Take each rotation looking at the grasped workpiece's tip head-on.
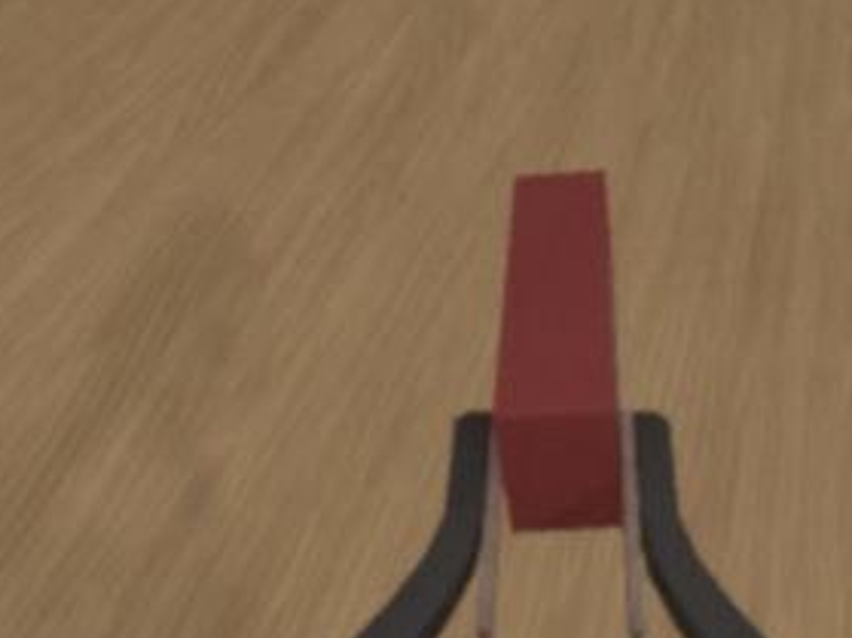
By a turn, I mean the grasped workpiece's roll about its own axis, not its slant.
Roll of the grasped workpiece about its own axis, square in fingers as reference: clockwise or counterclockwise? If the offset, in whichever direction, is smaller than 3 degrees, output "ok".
clockwise
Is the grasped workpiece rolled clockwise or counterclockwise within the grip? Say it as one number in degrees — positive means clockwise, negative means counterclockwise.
5
